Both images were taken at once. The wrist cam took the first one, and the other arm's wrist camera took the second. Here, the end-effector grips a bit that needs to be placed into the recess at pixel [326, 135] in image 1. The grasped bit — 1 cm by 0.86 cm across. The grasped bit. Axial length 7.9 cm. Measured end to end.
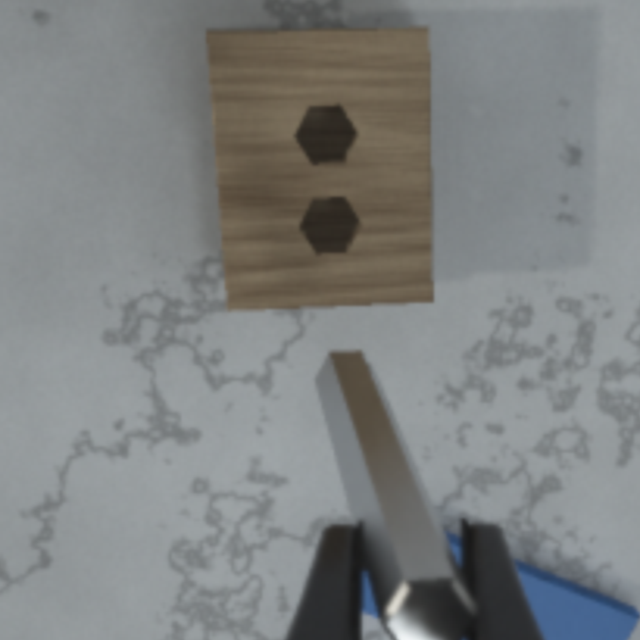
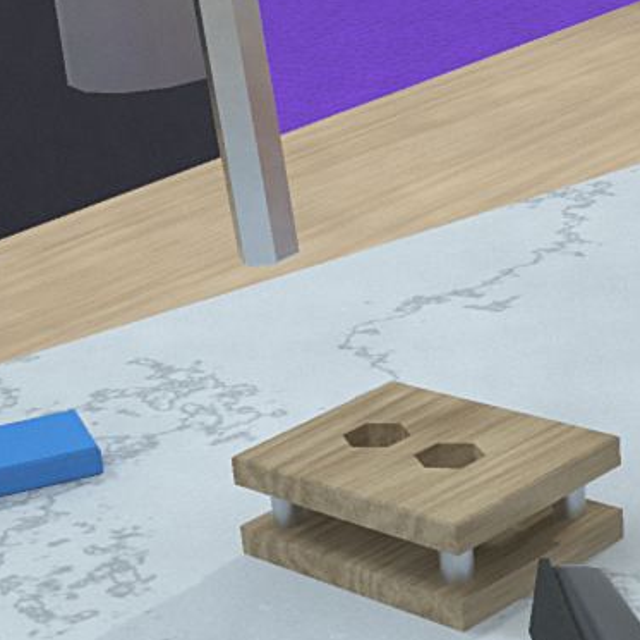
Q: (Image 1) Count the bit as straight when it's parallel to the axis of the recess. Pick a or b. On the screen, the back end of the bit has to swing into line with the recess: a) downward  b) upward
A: b
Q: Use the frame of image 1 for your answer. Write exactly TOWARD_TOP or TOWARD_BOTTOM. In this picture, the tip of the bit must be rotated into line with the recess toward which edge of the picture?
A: TOWARD_BOTTOM
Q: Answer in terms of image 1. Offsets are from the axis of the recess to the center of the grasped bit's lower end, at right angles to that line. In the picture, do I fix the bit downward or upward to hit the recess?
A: Fix it upward in the picture.
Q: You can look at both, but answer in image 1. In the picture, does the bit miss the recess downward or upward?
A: It misses downward in the picture.
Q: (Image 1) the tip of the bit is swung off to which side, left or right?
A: left
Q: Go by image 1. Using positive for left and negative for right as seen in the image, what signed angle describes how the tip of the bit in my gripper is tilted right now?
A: 2°
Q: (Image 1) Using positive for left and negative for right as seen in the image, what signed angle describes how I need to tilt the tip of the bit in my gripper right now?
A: -2°
